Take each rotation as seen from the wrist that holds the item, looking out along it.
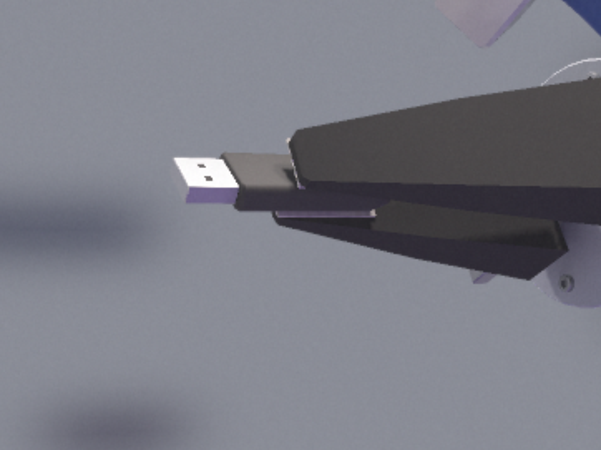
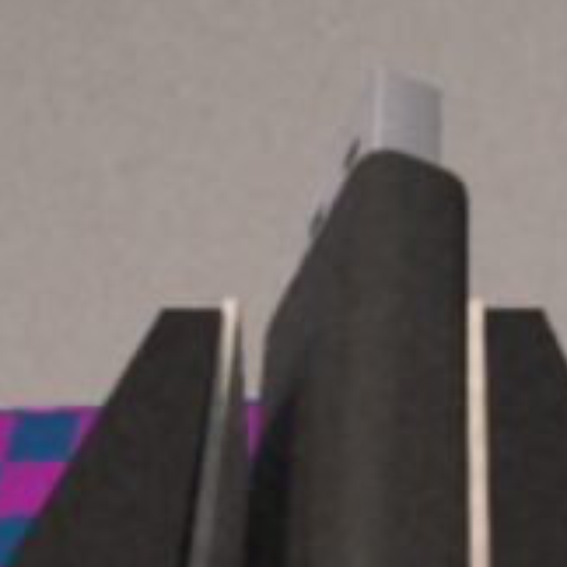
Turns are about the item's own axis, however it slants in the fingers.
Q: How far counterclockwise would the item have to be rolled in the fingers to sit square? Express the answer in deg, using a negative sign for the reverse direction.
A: 25
